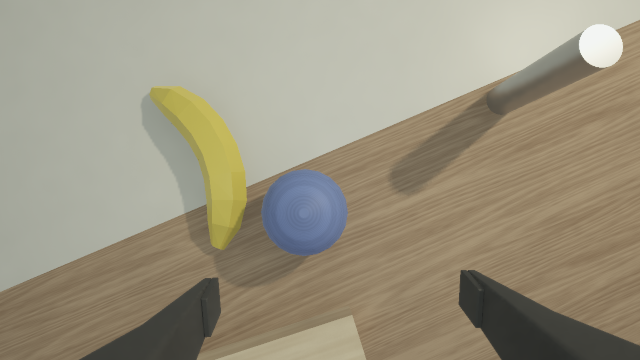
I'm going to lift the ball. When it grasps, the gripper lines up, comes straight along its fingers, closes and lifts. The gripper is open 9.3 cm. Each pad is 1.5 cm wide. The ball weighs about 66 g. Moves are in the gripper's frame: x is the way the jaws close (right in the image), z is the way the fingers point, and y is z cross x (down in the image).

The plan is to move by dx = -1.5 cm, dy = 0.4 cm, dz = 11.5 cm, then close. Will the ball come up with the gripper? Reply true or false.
true

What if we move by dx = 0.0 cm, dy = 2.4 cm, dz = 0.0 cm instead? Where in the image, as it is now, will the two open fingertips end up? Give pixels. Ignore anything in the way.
[224, 350] and [455, 342]

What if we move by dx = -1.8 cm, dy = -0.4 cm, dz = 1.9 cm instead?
[187, 265] and [401, 258]

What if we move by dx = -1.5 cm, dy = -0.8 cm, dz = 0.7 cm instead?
[184, 268] and [416, 261]
